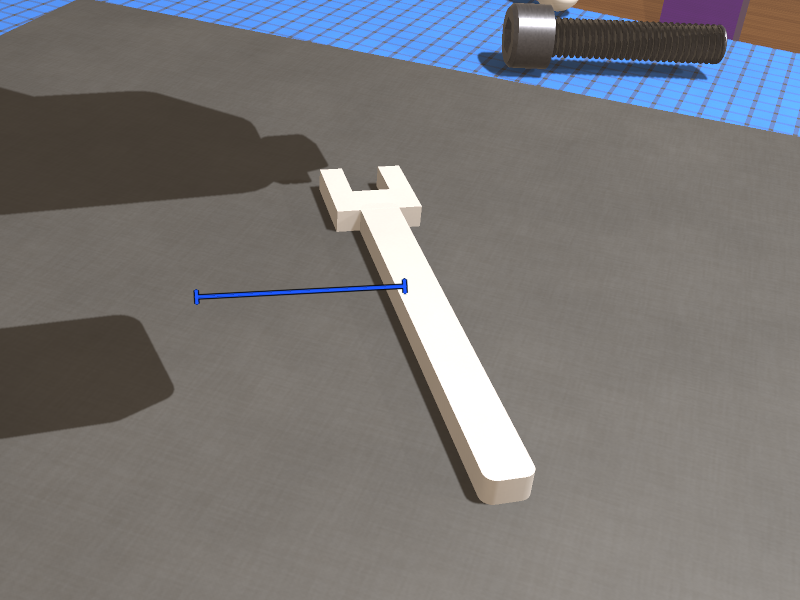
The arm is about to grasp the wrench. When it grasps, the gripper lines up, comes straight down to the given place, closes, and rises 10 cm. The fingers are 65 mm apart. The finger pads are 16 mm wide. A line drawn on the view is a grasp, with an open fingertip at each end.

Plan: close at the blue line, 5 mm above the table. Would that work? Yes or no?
No
